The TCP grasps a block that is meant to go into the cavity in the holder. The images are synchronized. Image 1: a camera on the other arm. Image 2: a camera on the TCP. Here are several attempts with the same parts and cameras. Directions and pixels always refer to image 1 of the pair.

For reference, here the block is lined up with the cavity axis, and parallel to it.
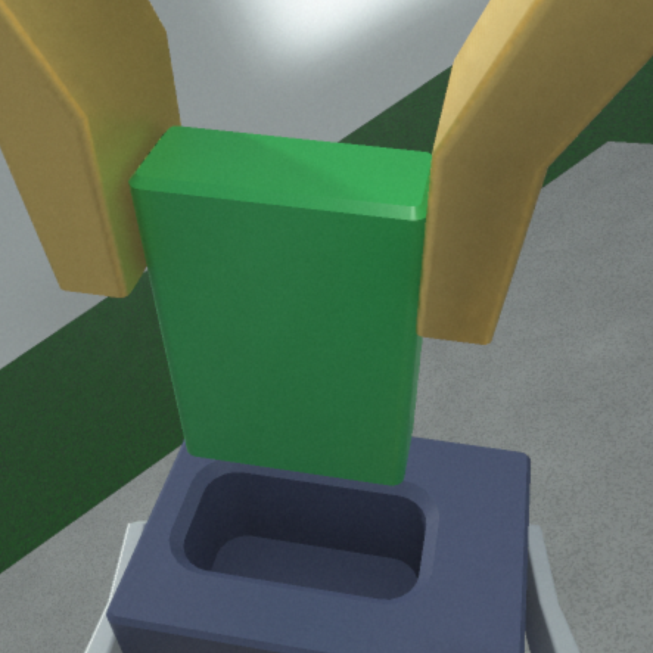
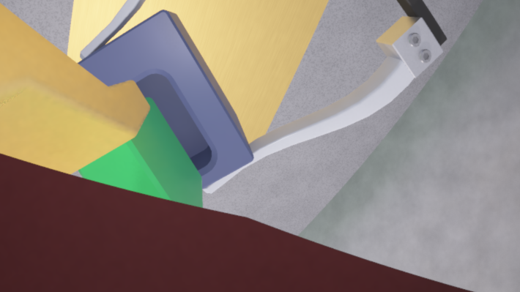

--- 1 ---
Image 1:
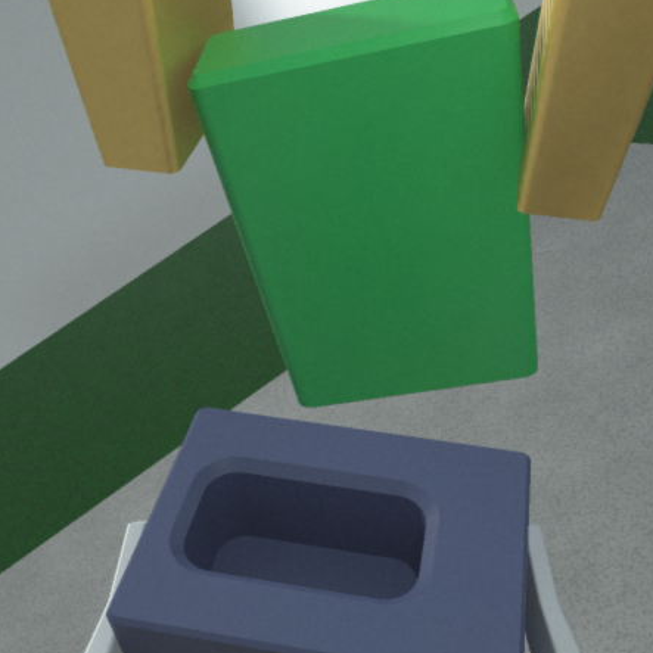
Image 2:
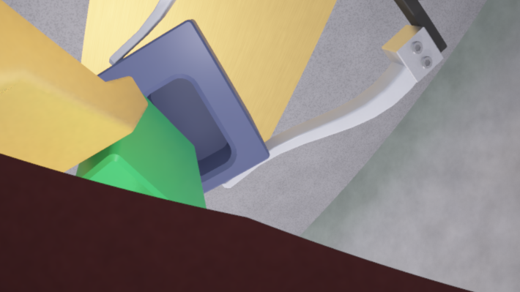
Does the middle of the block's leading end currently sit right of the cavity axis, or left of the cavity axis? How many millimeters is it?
Right, 16 mm
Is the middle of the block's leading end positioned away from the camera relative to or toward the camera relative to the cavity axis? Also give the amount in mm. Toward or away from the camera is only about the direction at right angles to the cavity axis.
Away, 2 mm
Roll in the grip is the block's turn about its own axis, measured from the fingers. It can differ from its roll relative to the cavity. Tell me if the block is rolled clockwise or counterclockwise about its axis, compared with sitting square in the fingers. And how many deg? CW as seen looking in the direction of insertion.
Counterclockwise, 9 degrees
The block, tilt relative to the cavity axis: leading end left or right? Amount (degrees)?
Right, 13 degrees
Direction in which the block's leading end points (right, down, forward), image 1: [0.20, 0.70, 0.69]

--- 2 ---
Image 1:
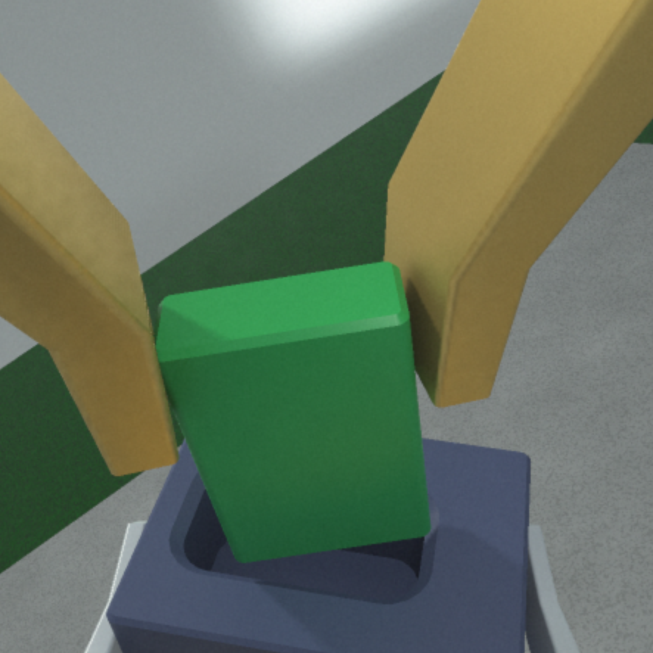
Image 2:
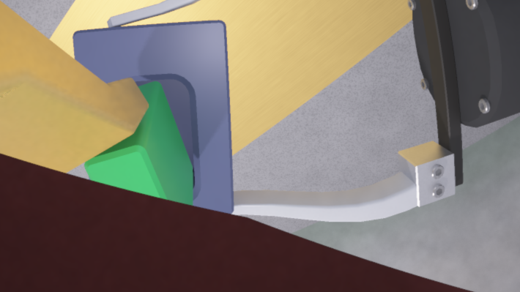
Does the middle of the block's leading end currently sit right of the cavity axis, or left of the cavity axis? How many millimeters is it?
Right, 4 mm
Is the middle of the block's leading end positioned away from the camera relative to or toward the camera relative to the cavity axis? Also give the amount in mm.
Toward, 1 mm
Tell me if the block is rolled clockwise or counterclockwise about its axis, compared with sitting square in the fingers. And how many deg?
Clockwise, 13 degrees
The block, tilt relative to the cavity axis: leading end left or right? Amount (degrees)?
Right, 8 degrees
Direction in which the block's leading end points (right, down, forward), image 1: [0.12, 0.69, 0.71]

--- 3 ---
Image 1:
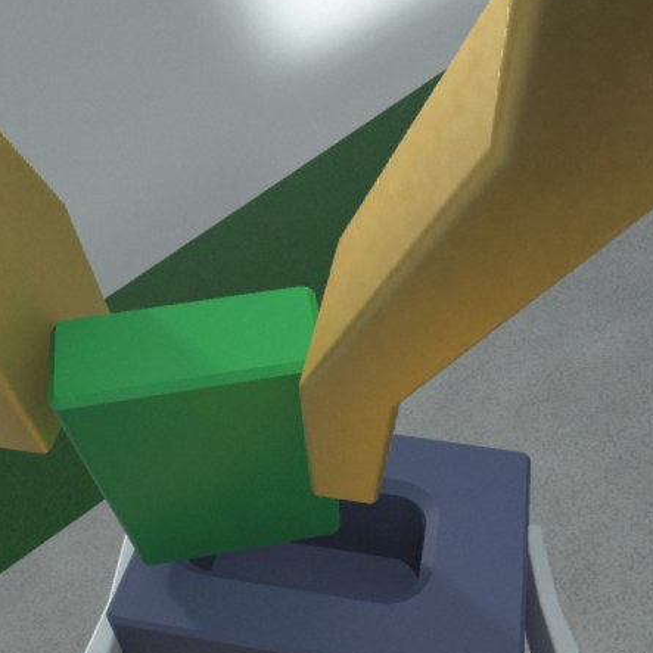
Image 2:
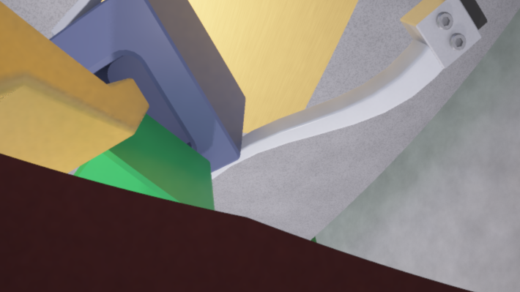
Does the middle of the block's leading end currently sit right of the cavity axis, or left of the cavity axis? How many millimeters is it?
Left, 11 mm
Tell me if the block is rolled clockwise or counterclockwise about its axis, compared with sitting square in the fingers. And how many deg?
Counterclockwise, 21 degrees
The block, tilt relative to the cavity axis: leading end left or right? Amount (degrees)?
Right, 3 degrees
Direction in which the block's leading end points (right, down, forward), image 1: [0.01, 0.55, 0.84]

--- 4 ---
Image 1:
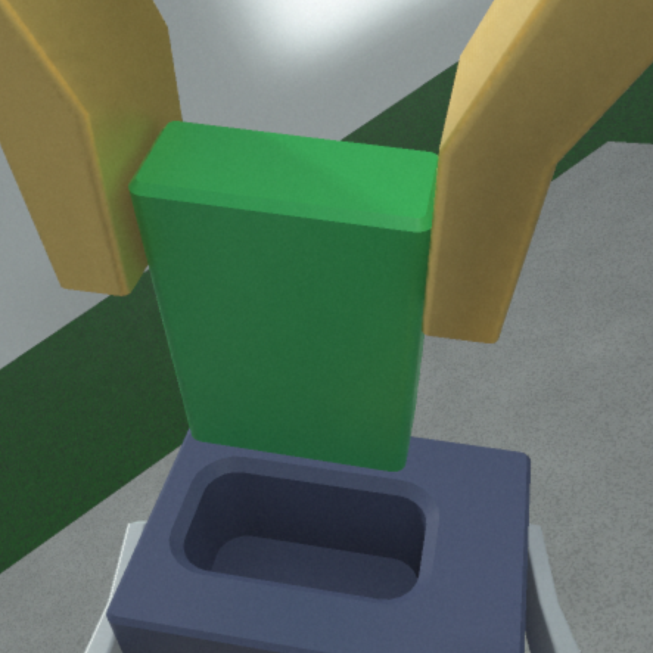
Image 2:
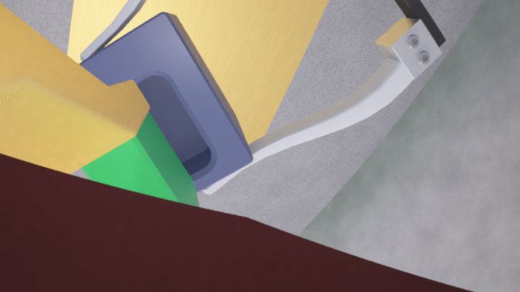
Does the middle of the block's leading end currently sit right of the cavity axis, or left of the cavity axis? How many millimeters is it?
Right, 1 mm
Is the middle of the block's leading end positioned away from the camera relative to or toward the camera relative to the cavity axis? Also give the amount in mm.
Away, 3 mm
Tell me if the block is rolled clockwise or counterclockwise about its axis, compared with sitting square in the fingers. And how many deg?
0 degrees
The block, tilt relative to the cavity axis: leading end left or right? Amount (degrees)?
0 degrees
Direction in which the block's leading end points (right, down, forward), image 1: [-0.02, 0.60, 0.80]

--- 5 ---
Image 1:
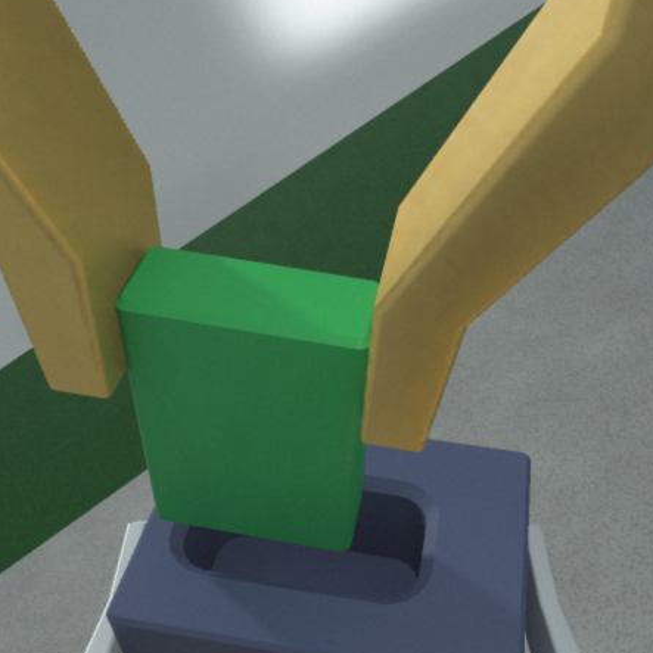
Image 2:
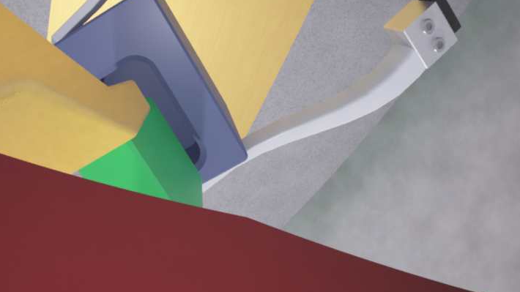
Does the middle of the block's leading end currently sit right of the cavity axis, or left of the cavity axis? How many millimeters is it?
Left, 7 mm
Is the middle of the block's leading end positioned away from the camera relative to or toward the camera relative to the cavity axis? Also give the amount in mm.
Away, 2 mm
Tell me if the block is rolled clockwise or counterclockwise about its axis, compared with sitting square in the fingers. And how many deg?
0 degrees
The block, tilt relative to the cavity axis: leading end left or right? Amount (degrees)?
Left, 3 degrees
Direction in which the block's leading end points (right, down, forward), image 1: [-0.08, 0.67, 0.73]
